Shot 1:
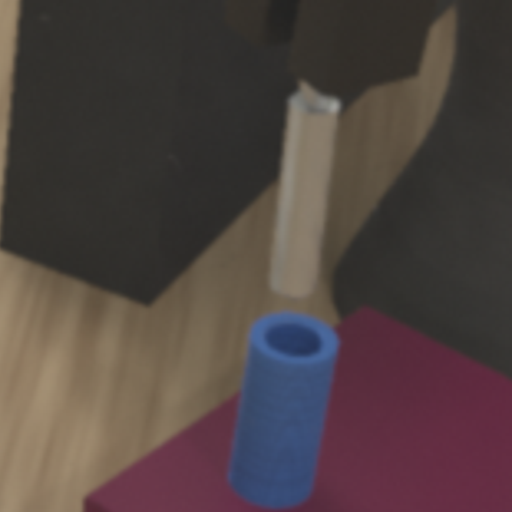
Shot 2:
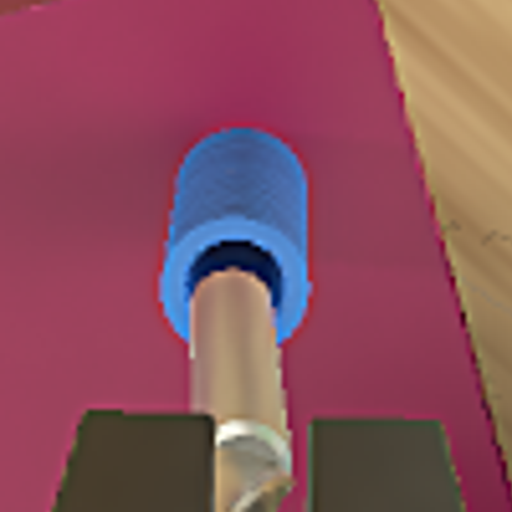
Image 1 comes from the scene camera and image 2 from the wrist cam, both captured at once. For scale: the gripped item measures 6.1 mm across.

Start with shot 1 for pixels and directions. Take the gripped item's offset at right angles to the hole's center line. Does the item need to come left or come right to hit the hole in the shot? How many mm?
Right, 1.3 mm

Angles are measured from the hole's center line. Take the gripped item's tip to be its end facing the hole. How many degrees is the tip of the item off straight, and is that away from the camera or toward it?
2°, toward the camera

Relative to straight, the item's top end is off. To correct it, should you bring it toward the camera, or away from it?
toward

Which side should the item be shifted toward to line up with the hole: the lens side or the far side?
the far side

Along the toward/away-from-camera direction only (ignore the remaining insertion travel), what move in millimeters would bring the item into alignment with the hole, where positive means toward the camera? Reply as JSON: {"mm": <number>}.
{"mm": -1.3}

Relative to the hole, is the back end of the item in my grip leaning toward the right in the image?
No

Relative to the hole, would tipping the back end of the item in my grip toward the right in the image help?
Yes
